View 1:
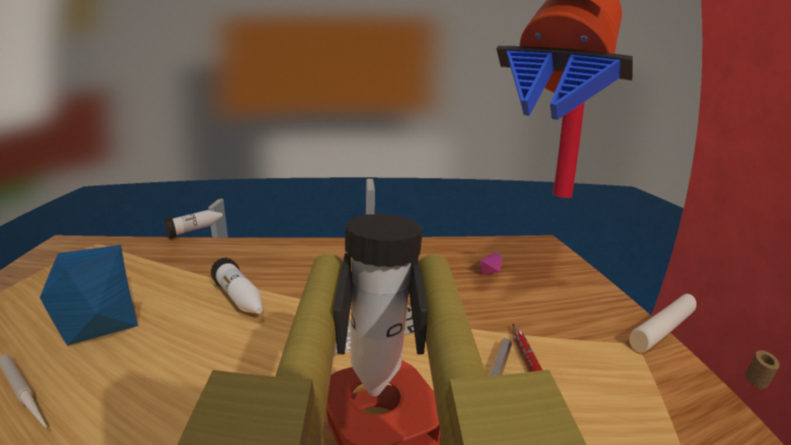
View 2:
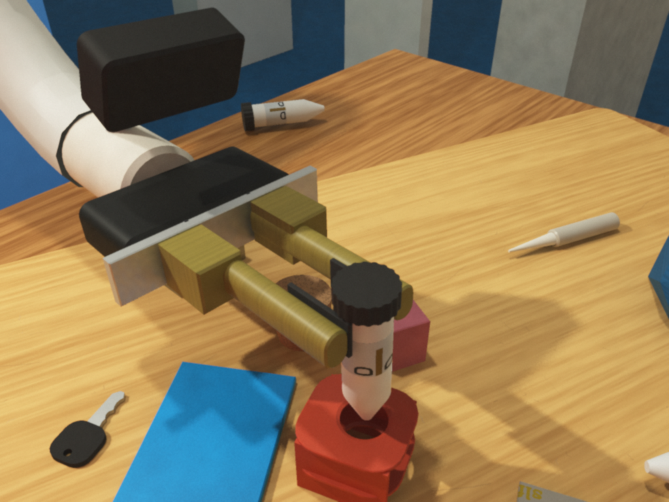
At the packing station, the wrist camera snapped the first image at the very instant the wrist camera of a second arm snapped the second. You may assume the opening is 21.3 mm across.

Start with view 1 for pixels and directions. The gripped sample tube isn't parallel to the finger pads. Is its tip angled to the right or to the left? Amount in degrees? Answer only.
3° left
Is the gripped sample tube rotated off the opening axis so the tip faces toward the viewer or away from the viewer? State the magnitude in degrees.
0°
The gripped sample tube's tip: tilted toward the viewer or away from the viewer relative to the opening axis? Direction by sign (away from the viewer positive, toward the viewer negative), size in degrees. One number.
0
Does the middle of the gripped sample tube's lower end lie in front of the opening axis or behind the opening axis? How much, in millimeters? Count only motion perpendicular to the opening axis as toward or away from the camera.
1 mm behind
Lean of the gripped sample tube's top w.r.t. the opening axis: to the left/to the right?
right
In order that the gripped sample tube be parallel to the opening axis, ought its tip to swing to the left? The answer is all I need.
no
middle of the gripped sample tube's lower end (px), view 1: (374, 392)
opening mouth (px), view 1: (376, 395)
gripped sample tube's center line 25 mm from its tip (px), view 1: (376, 348)
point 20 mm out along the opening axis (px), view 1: (376, 361)
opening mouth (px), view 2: (364, 417)
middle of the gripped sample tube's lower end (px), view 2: (366, 415)
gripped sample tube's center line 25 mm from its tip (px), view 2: (366, 377)
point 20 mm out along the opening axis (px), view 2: (365, 386)
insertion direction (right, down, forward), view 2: [0.00, 0.80, 0.60]
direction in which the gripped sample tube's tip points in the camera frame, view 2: [0.04, 0.78, 0.62]
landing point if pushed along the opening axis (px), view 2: (366, 417)
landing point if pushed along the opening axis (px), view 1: (374, 393)
